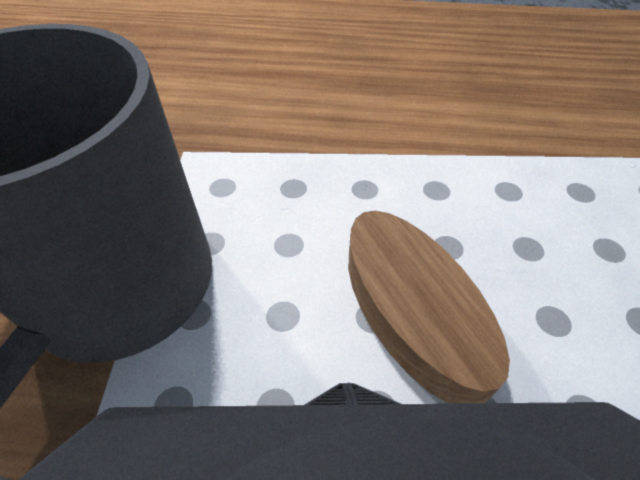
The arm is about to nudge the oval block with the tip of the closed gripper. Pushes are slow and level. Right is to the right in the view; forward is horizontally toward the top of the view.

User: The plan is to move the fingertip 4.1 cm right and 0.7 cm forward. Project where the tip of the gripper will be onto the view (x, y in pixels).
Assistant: [455, 371]

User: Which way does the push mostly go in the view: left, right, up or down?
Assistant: right

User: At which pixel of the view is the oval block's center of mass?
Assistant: [417, 300]

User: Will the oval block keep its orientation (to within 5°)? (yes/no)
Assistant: no

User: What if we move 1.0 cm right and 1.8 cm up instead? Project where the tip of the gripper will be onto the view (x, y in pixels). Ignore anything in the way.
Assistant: [378, 372]
